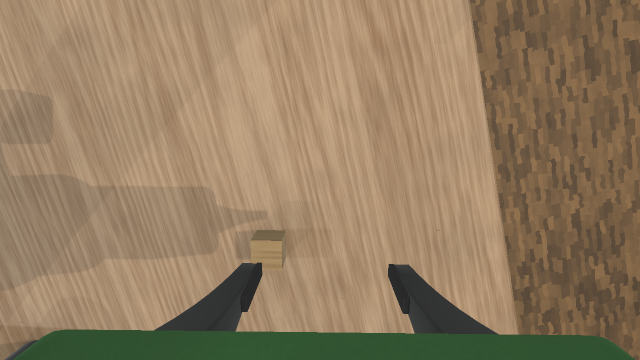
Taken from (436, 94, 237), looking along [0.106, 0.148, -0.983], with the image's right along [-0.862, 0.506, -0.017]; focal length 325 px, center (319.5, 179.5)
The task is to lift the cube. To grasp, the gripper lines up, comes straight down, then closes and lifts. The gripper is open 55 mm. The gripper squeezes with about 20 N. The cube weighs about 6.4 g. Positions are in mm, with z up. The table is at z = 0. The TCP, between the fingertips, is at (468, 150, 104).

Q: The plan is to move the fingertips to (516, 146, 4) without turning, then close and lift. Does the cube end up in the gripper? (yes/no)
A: yes

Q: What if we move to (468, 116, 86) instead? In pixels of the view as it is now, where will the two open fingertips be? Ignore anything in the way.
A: (231, 194) and (346, 194)

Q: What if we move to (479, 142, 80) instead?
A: (246, 245) and (353, 246)

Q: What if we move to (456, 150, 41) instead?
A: (298, 214) and (387, 215)

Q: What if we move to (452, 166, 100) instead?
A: (313, 278) and (435, 279)
